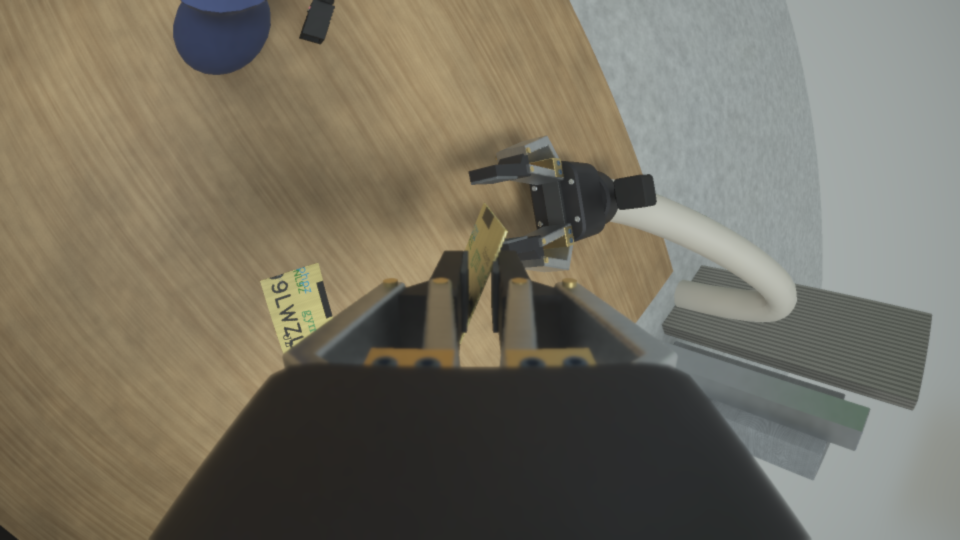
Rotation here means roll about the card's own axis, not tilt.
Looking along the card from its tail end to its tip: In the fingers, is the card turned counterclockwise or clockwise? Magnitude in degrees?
clockwise, 21.7°
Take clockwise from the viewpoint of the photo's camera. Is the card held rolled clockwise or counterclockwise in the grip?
clockwise
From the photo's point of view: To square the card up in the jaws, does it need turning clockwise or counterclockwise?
counterclockwise
